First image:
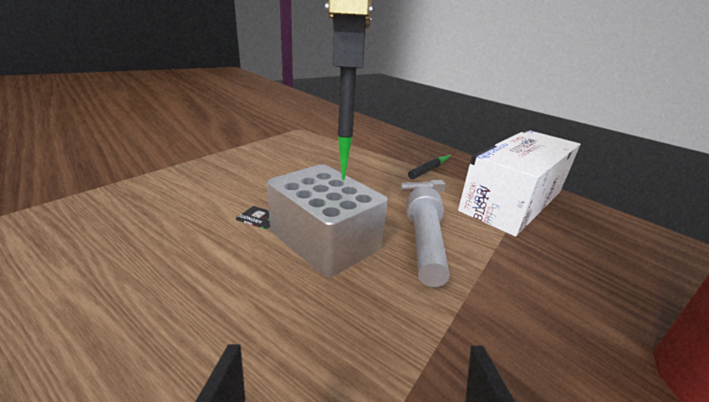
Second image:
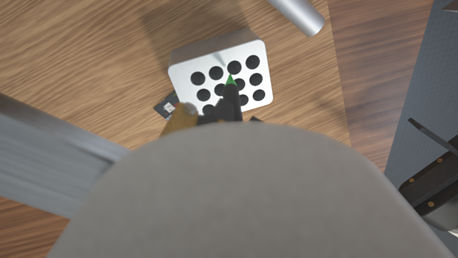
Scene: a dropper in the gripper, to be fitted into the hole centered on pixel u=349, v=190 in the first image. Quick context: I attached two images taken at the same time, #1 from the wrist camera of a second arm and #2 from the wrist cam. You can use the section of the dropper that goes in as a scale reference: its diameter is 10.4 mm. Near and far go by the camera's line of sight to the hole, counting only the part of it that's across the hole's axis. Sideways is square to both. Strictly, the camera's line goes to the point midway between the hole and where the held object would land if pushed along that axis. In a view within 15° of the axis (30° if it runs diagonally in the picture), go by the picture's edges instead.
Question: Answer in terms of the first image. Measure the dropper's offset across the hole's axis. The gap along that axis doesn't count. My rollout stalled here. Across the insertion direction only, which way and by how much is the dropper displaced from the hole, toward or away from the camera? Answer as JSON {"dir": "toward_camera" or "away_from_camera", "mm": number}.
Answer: {"dir": "away_from_camera", "mm": 2.4}

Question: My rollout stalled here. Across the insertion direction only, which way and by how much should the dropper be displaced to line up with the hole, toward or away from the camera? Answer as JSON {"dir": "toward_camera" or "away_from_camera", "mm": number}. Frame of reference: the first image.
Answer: {"dir": "toward_camera", "mm": 2.4}

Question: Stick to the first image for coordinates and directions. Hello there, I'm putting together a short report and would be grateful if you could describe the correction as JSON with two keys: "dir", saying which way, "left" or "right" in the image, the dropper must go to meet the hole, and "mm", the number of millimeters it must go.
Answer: {"dir": "right", "mm": 5.2}

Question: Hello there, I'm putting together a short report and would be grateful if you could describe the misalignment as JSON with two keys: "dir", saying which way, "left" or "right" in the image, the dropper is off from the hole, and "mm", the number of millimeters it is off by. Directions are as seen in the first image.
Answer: {"dir": "left", "mm": 5.2}

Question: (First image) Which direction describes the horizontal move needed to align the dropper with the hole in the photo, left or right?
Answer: Right

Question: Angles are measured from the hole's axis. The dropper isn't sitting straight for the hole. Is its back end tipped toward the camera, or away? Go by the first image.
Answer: Away
